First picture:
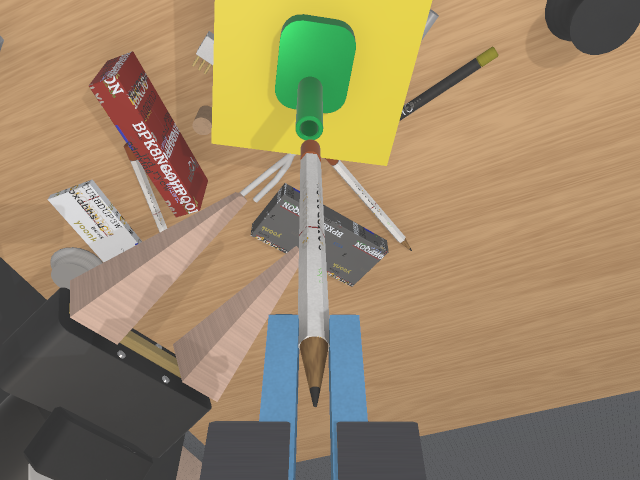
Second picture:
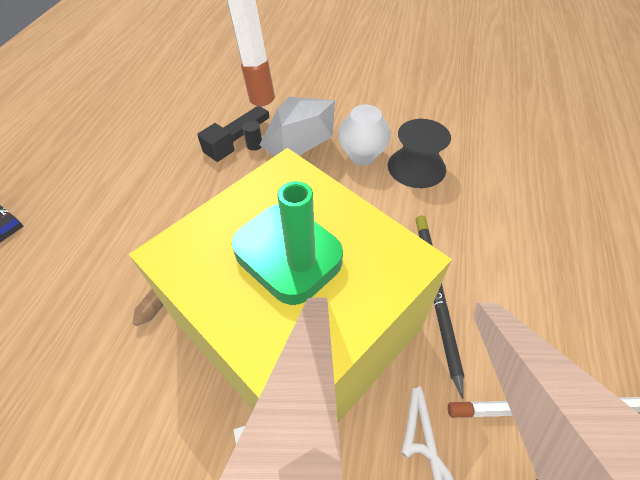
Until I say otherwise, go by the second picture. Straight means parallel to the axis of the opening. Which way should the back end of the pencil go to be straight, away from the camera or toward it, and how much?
Toward the camera, 5 degrees.

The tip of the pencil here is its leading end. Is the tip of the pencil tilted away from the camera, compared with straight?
No

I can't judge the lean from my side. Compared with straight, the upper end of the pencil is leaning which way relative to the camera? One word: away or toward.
away

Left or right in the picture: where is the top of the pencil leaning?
Left

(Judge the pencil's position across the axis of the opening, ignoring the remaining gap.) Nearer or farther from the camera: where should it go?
nearer

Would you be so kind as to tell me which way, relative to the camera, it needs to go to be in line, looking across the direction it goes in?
Toward the camera

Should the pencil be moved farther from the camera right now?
No

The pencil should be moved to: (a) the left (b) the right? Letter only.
b
